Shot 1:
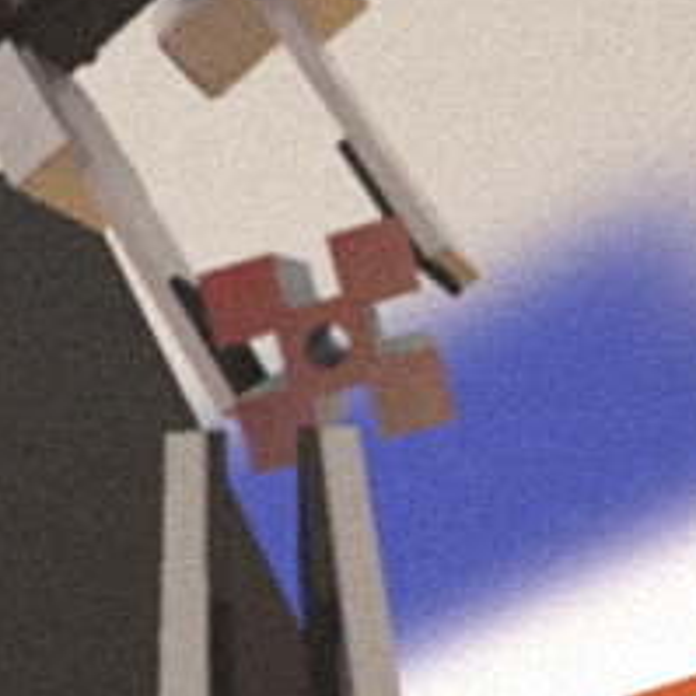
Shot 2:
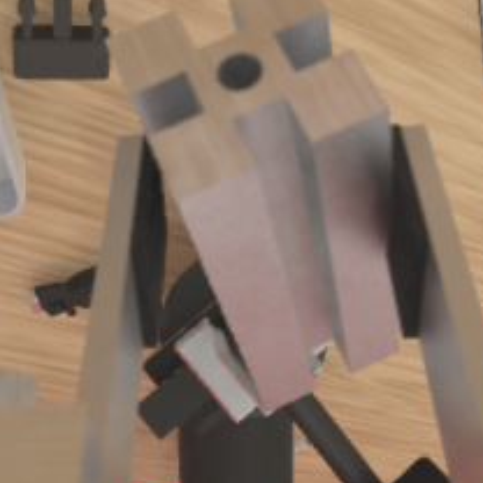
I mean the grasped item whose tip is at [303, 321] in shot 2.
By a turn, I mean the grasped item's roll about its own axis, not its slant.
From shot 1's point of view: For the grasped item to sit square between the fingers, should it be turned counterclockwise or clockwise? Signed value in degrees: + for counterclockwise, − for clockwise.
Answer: 21
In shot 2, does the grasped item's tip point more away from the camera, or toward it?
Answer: Away
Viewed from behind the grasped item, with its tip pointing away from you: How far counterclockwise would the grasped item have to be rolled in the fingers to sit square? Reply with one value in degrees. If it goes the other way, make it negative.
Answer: -21
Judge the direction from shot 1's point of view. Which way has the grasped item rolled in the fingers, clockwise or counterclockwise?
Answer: Clockwise
